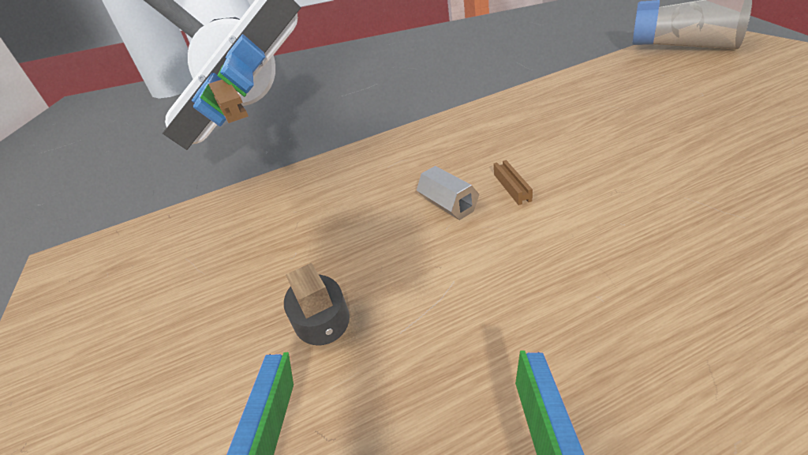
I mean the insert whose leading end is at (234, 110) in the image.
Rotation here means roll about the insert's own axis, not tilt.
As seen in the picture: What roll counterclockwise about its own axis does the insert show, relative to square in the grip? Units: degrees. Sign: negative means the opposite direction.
-32
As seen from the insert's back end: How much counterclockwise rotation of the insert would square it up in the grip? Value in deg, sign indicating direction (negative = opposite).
-32
